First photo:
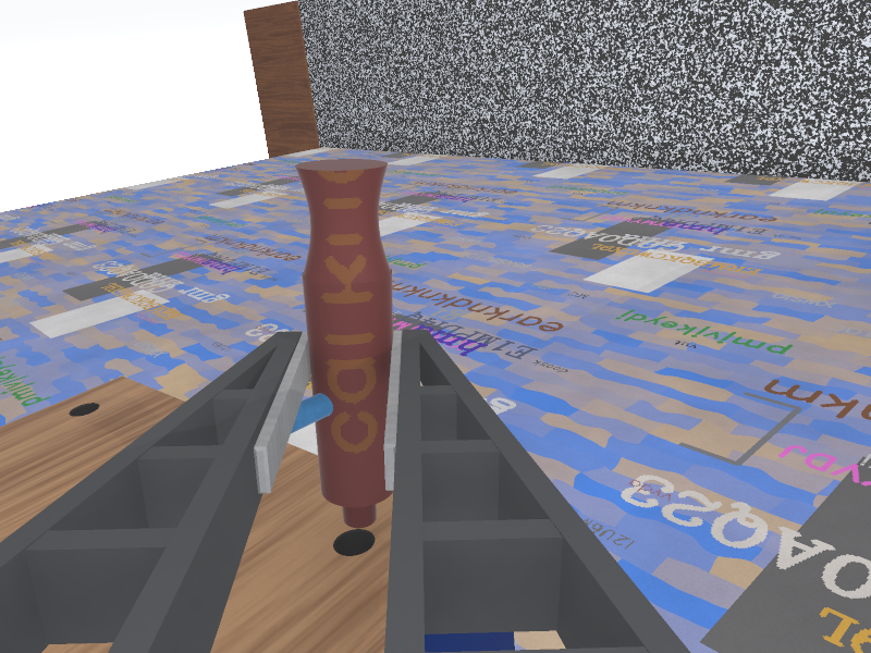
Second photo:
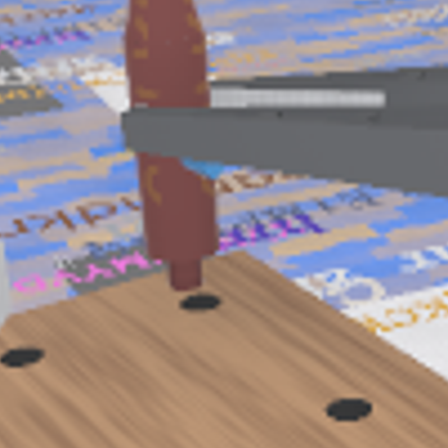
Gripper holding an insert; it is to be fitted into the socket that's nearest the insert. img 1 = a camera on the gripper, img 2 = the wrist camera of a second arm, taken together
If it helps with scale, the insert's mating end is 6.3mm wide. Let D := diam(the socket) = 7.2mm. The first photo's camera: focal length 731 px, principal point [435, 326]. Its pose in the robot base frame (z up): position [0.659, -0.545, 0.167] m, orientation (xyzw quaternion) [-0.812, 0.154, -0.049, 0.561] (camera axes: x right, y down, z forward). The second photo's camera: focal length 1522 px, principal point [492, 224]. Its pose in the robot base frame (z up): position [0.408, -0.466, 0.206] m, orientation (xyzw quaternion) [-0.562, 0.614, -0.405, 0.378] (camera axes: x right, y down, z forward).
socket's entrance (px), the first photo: [354, 542]
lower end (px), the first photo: [360, 518]
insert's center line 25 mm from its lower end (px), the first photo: [353, 398]
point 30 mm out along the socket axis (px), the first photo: [330, 398]
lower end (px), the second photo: [186, 285]
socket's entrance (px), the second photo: [200, 302]
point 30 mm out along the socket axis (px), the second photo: [187, 153]
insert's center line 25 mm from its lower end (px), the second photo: [175, 157]
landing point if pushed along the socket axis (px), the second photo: [187, 298]
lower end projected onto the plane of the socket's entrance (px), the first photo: [362, 530]

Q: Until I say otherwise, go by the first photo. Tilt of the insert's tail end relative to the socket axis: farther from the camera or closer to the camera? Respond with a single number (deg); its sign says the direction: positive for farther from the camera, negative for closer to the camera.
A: 0.9

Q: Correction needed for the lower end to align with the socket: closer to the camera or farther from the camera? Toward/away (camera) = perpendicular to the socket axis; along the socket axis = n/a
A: closer

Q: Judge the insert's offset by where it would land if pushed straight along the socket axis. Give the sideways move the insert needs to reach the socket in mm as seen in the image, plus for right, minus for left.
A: -2 mm

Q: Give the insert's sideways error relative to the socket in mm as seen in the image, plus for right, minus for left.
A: +2 mm

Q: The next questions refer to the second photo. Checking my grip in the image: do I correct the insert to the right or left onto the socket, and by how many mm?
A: Right, 2 mm

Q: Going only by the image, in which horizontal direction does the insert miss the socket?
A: Leftward

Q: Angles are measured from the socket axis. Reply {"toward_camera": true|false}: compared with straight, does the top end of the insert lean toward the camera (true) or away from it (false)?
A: {"toward_camera": false}
